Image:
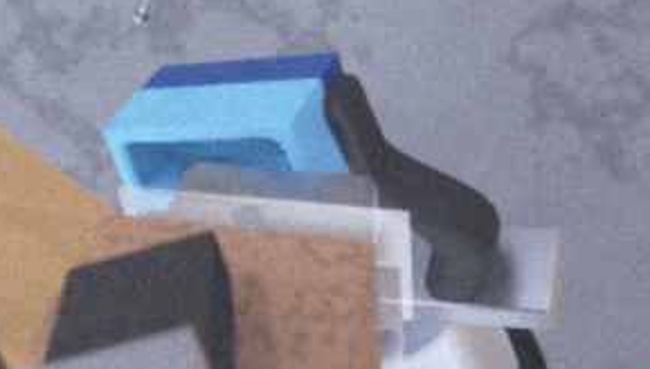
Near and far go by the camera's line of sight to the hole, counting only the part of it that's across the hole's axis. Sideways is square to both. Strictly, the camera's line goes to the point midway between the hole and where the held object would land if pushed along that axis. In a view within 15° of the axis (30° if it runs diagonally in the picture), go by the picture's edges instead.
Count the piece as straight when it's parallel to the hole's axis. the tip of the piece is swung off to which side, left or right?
left
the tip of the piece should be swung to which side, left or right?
right
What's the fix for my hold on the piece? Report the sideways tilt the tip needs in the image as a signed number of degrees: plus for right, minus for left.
8°
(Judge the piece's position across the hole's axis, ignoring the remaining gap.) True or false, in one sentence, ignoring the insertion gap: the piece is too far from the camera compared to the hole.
False, it is not too far from the camera.
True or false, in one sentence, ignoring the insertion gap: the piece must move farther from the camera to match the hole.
True, it must move farther from the camera.
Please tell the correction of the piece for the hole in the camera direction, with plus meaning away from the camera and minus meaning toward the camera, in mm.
+10.0 mm
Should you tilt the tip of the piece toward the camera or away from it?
toward
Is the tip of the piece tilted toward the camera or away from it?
away
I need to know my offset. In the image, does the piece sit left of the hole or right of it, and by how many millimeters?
Right of it, 12.7 mm
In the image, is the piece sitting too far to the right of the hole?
Yes
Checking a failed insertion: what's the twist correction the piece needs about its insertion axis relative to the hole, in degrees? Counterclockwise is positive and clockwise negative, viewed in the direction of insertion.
12°
